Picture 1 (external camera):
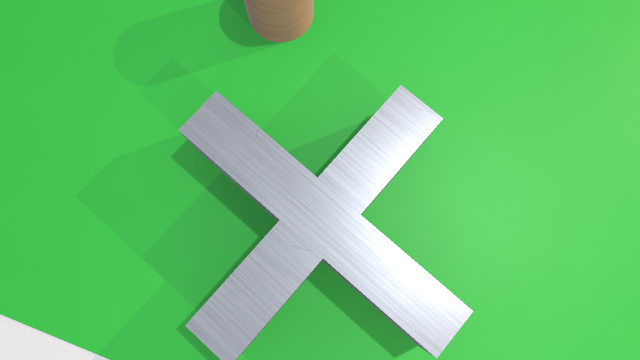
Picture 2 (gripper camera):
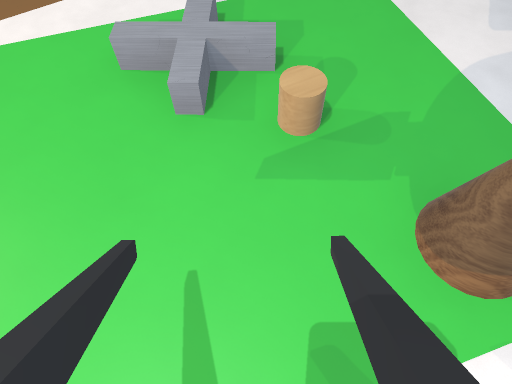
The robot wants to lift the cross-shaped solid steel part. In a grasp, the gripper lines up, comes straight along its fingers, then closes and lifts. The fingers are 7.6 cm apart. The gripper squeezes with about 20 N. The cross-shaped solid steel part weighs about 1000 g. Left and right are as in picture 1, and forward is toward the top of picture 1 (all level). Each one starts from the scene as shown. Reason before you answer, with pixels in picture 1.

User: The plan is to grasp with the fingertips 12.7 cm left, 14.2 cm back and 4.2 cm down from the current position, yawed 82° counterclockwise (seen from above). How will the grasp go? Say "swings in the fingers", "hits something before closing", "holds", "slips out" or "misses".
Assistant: Open fingertips: (155, 209) and (300, 80)
Their height above the table: 1.9 cm
Way in: clear.
The fingers overlap it by 1.8 cm from their tips.
Width at the pads: 2.1 cm
Once gripped, the pads press on it head-on.
Weight: about 1000 g
Center of mass: (319, 221)
That's more twist than the pads can resist.
Answer: swings in the fingers

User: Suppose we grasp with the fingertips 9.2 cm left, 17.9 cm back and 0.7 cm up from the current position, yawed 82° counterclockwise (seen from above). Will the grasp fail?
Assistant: Open fingertips: (216, 326) and (416, 134)
Their height above the table: 6.8 cm
Way in: clear.
Between the pads: nothing. They close 4.6 cm to the side of it.
Answer: Yes
